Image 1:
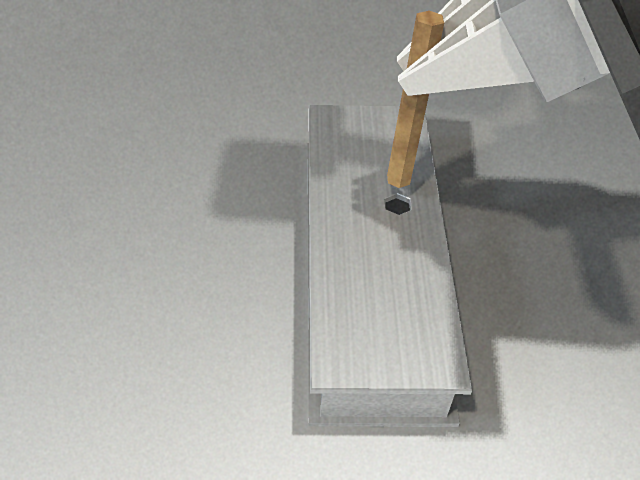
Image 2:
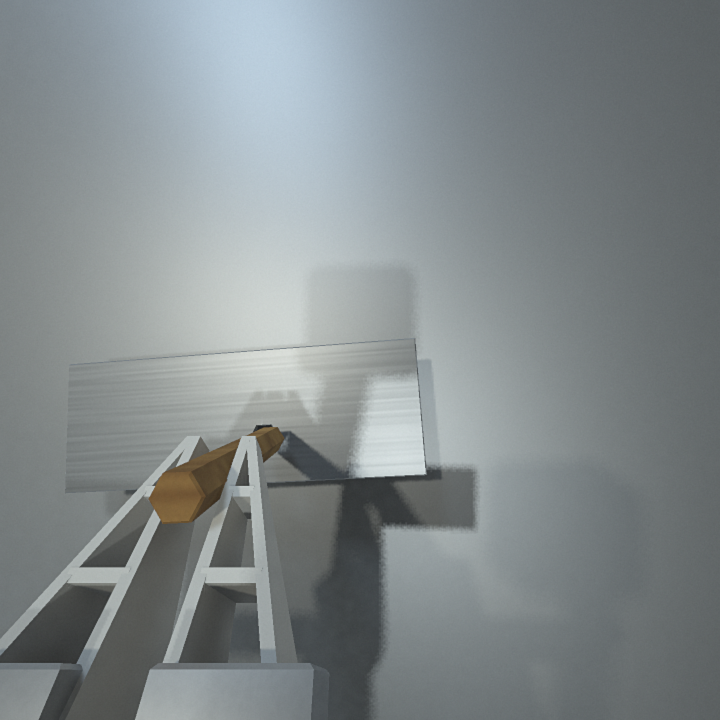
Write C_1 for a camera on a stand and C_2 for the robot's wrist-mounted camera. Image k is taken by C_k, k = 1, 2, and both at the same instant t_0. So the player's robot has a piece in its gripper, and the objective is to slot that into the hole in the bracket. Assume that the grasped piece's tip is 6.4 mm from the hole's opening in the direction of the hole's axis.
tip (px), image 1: (398, 180)
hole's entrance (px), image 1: (398, 203)
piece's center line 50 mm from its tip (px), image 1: (425, 44)
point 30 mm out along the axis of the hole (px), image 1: (409, 134)
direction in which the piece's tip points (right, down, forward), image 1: [-0.07, 0.71, 0.70]
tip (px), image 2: (271, 438)
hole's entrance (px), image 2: (264, 438)
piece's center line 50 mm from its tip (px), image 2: (201, 482)
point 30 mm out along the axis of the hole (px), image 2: (223, 451)
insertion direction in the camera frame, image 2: [0.08, 0.11, 0.99]
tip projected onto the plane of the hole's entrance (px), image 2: (277, 436)
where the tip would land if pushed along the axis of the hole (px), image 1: (396, 194)

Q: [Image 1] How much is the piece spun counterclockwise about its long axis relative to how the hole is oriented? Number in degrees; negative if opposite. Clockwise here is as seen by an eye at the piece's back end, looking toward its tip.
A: -1

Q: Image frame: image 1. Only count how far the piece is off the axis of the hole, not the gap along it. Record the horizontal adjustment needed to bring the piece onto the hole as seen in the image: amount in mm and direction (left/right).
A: 1.1 mm right

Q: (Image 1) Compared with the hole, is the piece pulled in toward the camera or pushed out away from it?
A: Pushed out

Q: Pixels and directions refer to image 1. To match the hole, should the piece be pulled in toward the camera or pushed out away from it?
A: Pulled in

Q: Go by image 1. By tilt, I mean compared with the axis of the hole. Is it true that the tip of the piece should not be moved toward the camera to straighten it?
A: Yes

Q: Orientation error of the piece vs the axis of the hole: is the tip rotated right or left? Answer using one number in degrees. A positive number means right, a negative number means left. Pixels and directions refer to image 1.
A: -2

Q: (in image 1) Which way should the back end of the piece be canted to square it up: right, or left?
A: It should be canted left.
